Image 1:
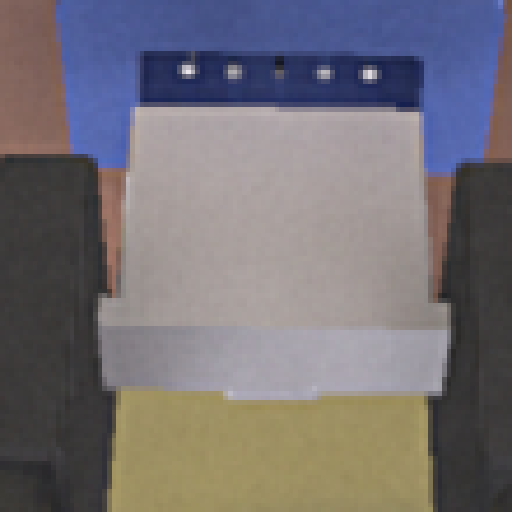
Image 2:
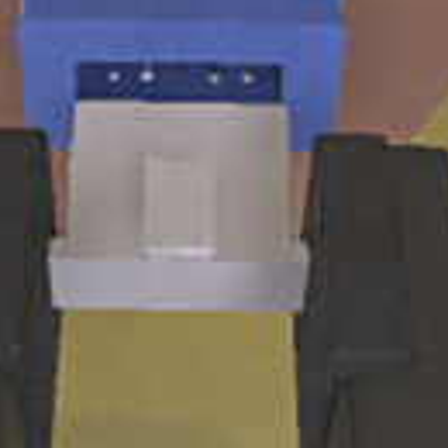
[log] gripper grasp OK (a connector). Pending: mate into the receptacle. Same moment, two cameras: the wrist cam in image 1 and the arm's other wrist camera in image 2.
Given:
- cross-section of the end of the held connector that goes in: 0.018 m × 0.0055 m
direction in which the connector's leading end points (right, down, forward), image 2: [0.03, -0.79, 0.61]
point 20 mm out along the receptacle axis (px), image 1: (275, 329)
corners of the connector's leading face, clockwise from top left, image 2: (75, 99), (287, 103), (282, 148), (78, 144)
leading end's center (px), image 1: (276, 136)
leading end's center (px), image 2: (181, 124)
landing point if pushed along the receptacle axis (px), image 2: (181, 89)
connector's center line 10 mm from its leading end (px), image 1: (275, 254)
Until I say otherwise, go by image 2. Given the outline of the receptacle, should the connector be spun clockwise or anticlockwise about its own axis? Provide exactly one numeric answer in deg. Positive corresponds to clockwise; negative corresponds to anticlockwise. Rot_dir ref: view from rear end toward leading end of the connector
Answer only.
0
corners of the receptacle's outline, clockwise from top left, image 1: (133, 51), (425, 56), (418, 125), (137, 120)
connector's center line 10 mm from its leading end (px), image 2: (179, 209)
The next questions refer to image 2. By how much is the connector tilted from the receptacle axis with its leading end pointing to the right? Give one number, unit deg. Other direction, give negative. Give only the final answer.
0
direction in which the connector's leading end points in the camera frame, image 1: [0.03, -0.80, 0.59]
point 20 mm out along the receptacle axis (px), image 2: (177, 261)
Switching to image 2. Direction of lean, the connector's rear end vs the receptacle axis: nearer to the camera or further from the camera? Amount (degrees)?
0 degrees
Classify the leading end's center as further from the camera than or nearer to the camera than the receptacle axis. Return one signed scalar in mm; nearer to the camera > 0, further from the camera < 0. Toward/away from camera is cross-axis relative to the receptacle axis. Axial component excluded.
-0.1
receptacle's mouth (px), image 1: (278, 88)
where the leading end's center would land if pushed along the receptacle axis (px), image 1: (277, 87)
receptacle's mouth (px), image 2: (180, 88)
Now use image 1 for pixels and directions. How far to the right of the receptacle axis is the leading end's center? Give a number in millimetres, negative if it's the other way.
-0.1
